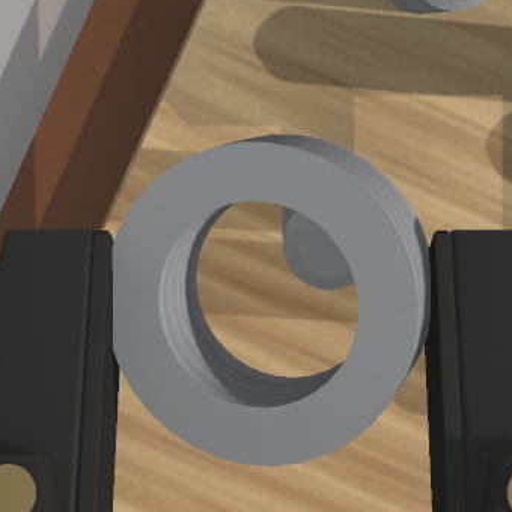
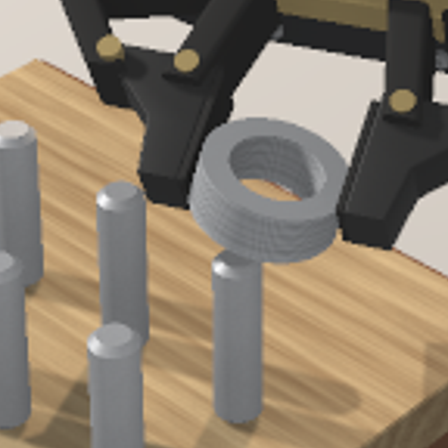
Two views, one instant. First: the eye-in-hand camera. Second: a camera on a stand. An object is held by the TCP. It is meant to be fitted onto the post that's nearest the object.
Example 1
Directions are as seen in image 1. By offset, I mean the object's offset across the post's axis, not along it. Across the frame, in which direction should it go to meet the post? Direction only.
right
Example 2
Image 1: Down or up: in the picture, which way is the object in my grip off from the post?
down
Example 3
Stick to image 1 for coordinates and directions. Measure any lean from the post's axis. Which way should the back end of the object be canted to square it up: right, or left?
It should be canted right.
